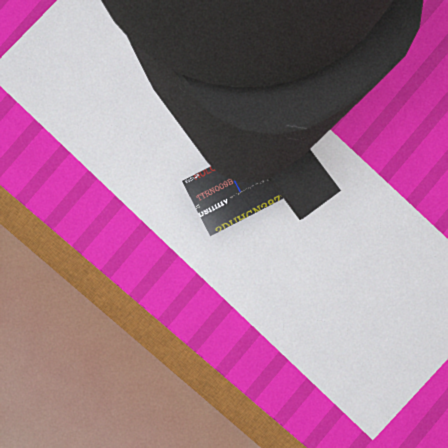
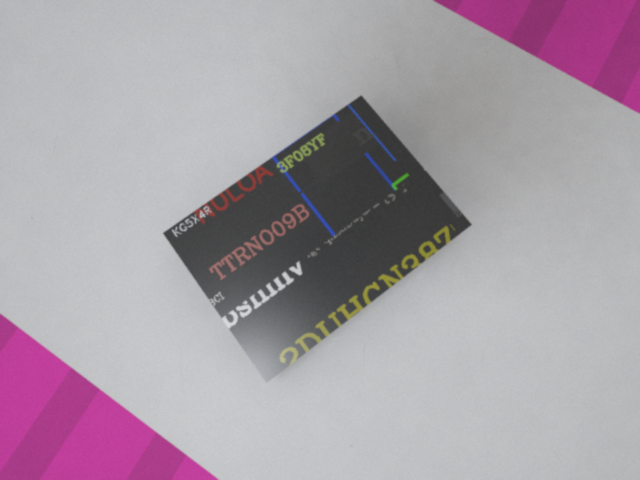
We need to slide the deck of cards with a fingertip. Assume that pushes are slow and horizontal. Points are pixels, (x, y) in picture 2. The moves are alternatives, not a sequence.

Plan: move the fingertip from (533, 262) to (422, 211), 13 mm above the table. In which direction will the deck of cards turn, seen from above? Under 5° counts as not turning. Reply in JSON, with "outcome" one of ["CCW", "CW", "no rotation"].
{"outcome": "CCW"}

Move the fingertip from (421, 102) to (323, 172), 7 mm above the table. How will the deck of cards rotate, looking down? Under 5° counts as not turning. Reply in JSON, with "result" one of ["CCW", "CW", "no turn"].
{"result": "CCW"}

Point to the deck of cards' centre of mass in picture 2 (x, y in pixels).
(317, 234)

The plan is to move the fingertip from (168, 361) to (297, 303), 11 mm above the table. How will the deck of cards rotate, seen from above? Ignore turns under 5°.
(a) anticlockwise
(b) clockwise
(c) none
a

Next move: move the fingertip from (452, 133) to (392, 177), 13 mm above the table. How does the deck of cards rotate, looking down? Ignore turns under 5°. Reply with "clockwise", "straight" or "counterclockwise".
straight

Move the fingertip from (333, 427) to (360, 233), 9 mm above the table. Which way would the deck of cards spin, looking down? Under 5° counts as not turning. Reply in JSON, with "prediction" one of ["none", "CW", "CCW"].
{"prediction": "CCW"}

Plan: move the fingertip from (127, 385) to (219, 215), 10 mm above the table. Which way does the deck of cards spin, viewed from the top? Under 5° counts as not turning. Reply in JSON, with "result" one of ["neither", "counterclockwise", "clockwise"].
{"result": "clockwise"}

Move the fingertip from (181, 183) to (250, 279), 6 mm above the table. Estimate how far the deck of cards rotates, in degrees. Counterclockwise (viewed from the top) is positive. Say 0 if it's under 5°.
32

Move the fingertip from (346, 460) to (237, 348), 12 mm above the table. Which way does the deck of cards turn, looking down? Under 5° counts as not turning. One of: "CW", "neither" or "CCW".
CW

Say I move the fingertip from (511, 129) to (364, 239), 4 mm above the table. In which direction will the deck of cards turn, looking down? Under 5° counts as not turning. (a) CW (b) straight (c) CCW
a
